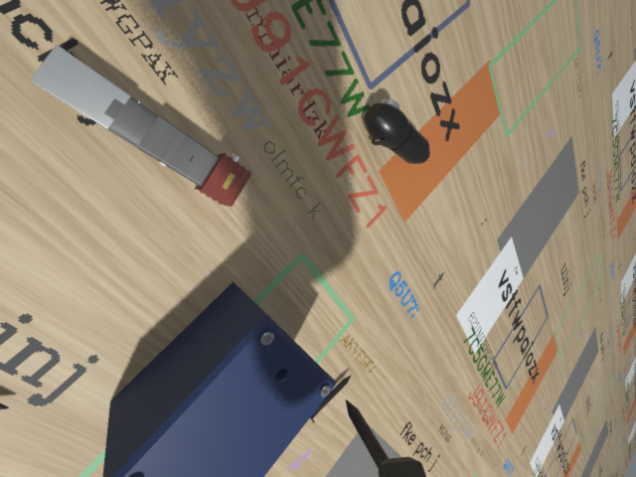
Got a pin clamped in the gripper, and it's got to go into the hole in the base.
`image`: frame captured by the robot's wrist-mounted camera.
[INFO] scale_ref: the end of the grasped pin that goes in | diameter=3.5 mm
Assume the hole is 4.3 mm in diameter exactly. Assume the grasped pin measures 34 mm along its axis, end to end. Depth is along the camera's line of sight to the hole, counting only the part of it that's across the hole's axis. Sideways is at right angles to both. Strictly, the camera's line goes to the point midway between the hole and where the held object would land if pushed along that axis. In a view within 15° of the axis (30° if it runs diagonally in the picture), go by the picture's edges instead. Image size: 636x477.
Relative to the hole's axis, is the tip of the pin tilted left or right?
Right
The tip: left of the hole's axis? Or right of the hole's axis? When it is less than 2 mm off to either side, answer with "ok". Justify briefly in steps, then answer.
Tip at (346, 400), hole at (281, 375)
Gap along the axis ≈ 25.2 mm
Pushed straight in, it lands at (306, 359)
Its miss has a component of 28.9 px right
Scale that way ≈ 2.83 px/mm
Offset = 28.9 / 2.83 = 10.2 mm
Answer: Right
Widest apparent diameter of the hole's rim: 13 px
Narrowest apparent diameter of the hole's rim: 9 px
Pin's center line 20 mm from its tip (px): (380, 457)
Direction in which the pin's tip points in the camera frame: [-0.33, -0.21, 0.92]
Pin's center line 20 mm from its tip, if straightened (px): (393, 449)
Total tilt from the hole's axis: 13°
